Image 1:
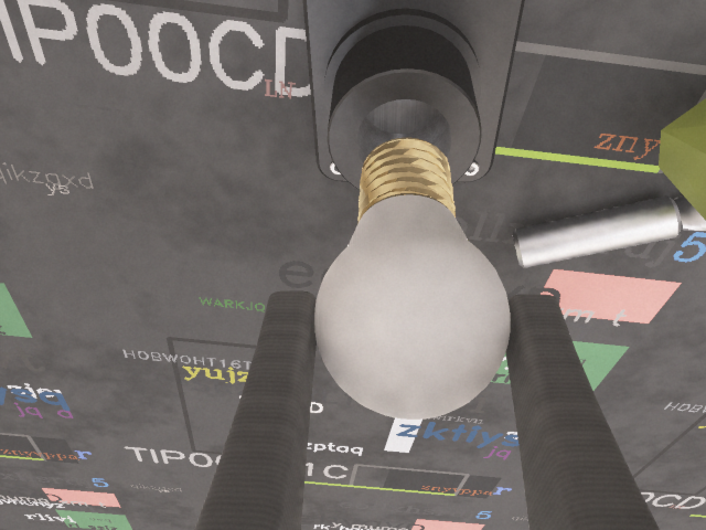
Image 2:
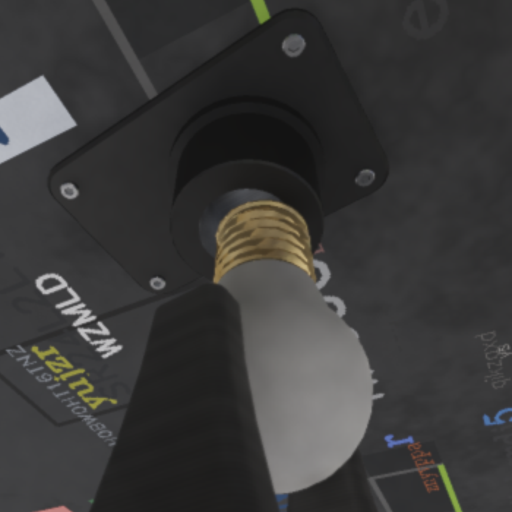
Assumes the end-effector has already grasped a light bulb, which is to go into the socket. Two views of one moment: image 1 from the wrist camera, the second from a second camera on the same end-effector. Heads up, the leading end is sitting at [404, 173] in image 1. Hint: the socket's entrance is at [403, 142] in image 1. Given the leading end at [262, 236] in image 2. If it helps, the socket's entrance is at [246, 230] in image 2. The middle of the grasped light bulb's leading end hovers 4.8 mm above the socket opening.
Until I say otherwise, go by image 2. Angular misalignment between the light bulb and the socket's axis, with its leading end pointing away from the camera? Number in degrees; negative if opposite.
0
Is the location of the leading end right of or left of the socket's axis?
Right
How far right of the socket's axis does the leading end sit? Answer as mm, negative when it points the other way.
3.0
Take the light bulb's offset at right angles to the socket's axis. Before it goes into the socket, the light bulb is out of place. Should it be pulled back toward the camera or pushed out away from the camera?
Pushed out
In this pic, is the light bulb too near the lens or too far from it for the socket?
Too near
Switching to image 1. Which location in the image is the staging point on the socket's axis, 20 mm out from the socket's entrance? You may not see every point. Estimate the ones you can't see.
[406, 211]
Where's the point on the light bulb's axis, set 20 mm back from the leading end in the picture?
[407, 247]
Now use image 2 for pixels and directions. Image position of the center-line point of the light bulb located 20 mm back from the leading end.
[265, 314]
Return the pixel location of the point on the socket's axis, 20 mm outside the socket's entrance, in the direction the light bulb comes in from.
[246, 303]
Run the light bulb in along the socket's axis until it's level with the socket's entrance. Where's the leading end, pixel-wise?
[261, 221]
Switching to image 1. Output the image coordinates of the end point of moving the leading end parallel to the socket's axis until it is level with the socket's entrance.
[404, 158]
